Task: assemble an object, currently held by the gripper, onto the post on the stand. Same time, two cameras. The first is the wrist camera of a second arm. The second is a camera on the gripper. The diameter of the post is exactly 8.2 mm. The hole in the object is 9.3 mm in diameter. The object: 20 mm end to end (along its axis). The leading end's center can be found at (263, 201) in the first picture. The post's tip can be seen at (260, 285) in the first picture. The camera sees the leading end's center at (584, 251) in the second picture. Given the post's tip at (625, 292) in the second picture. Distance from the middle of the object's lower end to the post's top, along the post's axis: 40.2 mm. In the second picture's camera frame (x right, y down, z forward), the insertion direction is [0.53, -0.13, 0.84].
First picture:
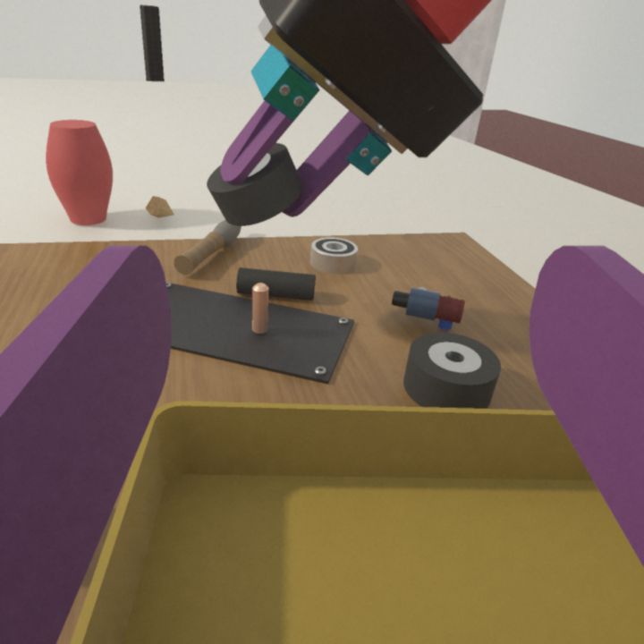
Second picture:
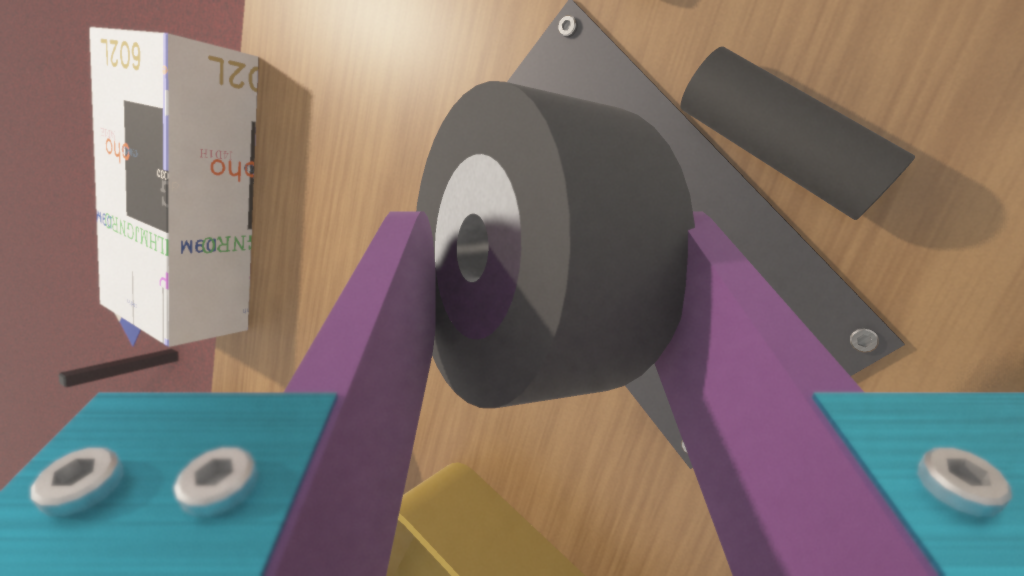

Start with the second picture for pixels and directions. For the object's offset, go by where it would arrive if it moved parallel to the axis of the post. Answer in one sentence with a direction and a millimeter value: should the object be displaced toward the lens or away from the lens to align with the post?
It should be displaced 11.4 mm away from the lens.
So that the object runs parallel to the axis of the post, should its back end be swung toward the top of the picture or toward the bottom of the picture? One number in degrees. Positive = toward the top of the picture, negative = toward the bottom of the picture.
-13
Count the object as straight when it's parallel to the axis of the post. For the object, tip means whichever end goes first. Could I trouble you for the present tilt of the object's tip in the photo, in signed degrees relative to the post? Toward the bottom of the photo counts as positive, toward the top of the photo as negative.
+13°
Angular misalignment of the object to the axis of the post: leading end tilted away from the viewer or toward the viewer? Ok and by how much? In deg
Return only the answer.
Toward, 24°
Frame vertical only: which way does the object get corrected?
Toward the bottom
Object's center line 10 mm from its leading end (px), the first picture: (255, 184)
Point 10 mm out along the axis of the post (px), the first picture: (261, 267)
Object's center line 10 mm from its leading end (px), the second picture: (532, 249)
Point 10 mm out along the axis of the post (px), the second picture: (609, 299)
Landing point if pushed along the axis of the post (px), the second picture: (659, 237)
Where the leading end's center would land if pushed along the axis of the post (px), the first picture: (262, 272)
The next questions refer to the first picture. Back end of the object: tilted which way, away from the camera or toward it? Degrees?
Toward the camera, 9°
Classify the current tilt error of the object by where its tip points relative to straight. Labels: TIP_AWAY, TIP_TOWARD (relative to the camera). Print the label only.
TIP_AWAY
